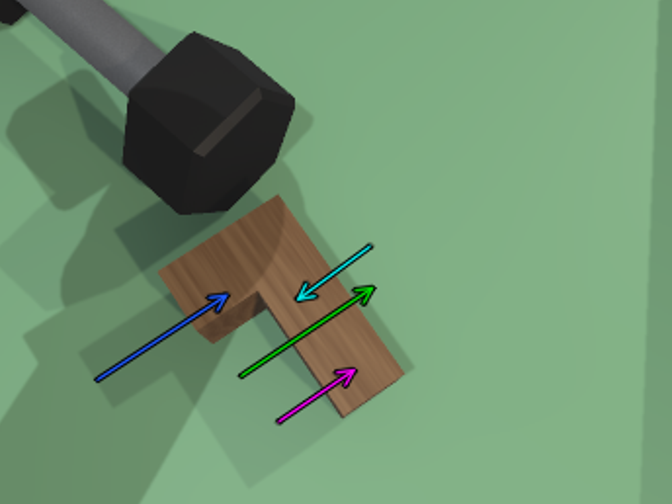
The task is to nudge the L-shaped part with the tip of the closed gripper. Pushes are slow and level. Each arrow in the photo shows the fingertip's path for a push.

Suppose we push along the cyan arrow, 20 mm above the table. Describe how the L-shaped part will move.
It slides along with almost no turn.
